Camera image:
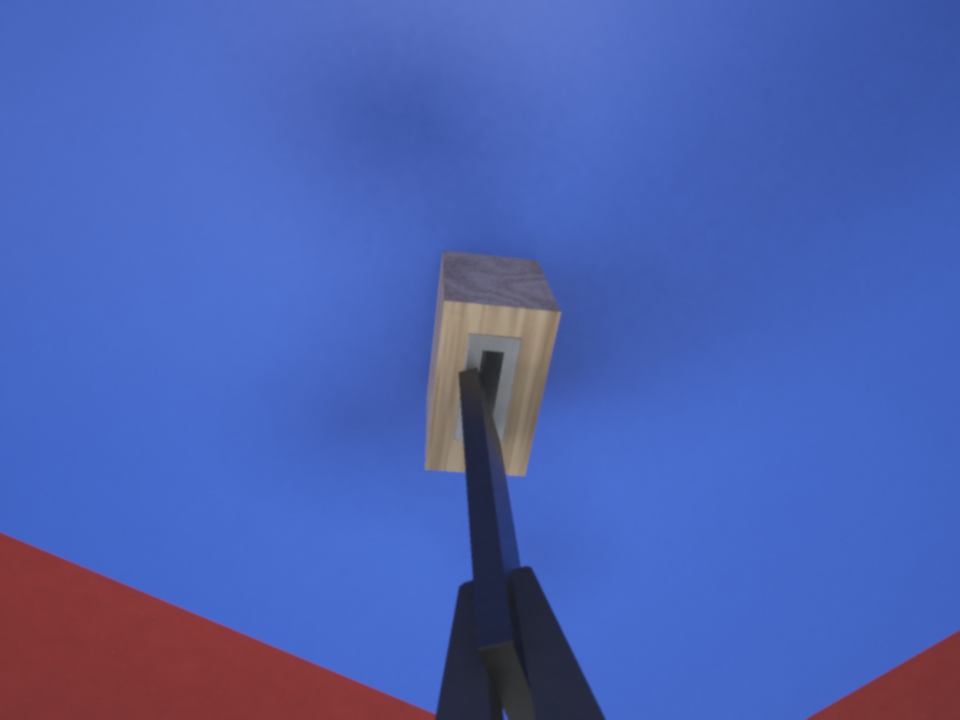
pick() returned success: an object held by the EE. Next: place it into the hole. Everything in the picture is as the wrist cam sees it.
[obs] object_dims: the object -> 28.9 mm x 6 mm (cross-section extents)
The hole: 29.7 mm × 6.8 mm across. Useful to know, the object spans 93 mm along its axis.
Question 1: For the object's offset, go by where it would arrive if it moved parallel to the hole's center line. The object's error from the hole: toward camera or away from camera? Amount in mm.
Away from camera, 2.9 mm.
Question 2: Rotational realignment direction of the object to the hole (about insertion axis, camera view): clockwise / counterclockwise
clockwise
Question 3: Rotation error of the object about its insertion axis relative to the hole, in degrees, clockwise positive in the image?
-22.6
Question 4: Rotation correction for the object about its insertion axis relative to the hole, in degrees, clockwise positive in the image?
+22.6
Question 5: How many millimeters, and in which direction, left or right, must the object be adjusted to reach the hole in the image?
2.7 mm, right
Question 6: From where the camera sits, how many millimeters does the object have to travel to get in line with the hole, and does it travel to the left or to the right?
2.7 mm, to the right
